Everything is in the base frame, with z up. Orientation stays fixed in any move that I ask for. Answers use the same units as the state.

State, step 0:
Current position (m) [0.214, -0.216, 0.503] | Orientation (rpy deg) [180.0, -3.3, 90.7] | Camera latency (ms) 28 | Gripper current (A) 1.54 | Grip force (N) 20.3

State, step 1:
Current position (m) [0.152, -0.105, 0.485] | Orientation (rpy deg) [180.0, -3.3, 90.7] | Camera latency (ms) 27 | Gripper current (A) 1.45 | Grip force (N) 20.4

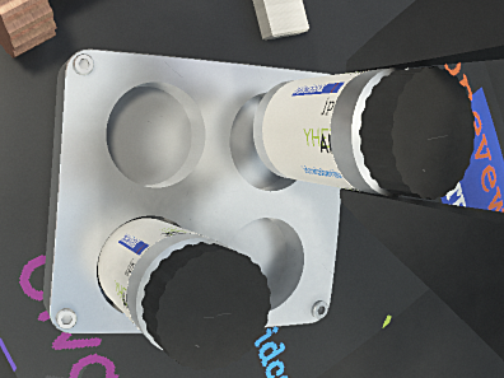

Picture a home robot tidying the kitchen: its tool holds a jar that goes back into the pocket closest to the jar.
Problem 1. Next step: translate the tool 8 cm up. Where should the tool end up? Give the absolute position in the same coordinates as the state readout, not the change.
[0.152, -0.105, 0.565]
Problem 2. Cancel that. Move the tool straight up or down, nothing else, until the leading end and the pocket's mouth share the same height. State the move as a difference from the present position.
[0.000, 0.000, -0.012]
